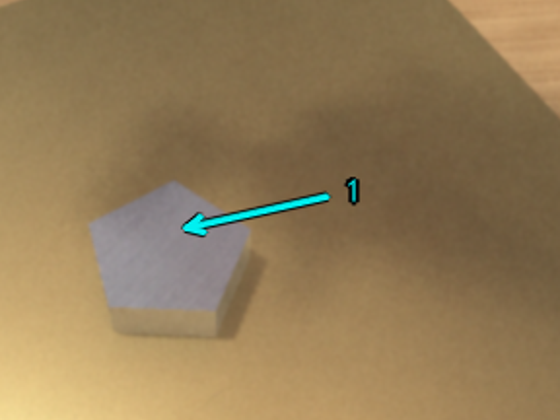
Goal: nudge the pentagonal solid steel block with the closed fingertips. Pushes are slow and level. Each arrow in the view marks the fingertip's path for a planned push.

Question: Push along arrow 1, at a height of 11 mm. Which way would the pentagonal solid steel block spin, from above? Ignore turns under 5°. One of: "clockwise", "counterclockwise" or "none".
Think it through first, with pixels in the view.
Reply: The push goes from (326, 196) to (186, 228).
In the view, it goes mostly left.
The center of mass is at (169, 262). Projected to the push's height, it's at (168, 257).
The push's line passes above the center of mass.
Pushing left, above the center of mass, turns it counterclockwise.
Answer: counterclockwise
